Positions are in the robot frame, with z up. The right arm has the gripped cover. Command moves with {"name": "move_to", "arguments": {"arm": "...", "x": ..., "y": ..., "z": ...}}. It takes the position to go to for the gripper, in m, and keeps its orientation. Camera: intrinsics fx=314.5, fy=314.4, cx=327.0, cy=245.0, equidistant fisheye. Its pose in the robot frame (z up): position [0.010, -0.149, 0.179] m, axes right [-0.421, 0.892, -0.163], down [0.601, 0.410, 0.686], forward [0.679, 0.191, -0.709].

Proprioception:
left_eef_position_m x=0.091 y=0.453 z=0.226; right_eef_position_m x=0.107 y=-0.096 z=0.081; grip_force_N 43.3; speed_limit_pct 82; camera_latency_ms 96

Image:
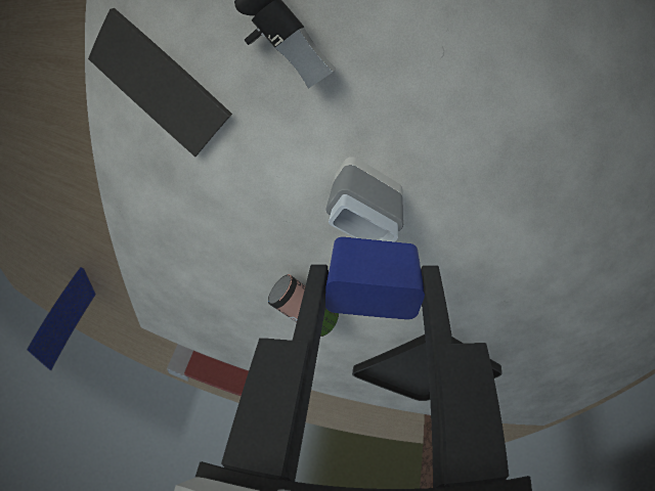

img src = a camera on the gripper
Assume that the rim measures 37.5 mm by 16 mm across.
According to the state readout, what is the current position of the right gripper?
x=0.107 y=-0.096 z=0.081
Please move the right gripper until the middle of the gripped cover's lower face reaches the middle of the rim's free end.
{"name": "move_to", "arguments": {"arm": "right", "x": 0.110, "y": -0.102, "z": 0.062}}
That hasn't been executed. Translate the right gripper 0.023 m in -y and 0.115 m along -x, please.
{"name": "move_to", "arguments": {"arm": "right", "x": -0.008, "y": -0.119, "z": 0.081}}
